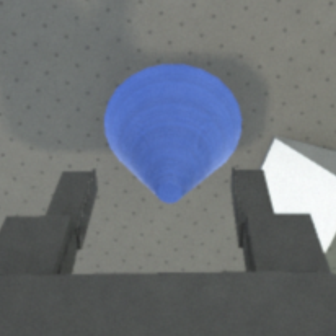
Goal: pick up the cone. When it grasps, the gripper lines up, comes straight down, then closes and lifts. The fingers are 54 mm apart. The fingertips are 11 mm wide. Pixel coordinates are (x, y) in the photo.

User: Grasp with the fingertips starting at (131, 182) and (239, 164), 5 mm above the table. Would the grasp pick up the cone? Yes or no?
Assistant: No
